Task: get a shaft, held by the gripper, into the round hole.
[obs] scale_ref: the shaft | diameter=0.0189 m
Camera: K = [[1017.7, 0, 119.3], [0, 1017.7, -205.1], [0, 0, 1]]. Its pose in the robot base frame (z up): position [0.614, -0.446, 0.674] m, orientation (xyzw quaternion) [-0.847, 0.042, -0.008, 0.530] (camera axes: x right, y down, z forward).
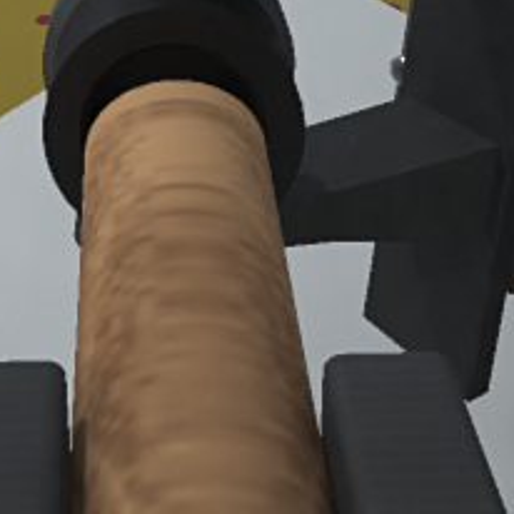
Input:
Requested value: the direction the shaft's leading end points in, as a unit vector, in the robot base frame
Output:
[0.08, 0.99, -0.08]

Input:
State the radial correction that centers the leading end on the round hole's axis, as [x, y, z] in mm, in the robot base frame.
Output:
[0.0, 0.0, -0.1]

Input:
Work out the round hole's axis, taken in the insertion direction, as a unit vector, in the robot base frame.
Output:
[0.08, 0.96, -0.28]

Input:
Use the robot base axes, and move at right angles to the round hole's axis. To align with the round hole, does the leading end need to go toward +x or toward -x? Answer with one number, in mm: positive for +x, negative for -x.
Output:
0.0

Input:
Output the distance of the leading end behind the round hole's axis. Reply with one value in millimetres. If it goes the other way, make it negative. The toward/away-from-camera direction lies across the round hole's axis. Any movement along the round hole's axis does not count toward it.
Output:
-0.1

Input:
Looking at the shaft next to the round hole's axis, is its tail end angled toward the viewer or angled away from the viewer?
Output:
away

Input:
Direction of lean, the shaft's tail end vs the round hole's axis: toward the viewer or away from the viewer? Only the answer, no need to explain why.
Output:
away

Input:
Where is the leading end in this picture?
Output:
[175, 154]

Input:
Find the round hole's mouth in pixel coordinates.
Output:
[173, 132]

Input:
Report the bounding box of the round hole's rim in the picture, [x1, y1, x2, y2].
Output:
[86, 50, 261, 212]

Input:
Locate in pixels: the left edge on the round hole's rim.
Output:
[86, 138]

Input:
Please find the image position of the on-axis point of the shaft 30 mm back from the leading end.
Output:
[193, 423]

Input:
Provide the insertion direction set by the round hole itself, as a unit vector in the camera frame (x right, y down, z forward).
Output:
[0.01, -0.17, 0.99]

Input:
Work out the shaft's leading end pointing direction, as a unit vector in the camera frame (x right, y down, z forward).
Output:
[0.00, -0.37, 0.93]

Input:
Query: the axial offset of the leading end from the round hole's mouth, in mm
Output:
4.9 mm

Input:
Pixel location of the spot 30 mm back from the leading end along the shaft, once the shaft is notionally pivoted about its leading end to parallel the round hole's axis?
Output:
[190, 357]

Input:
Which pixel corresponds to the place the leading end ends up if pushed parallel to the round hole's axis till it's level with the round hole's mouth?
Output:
[173, 131]
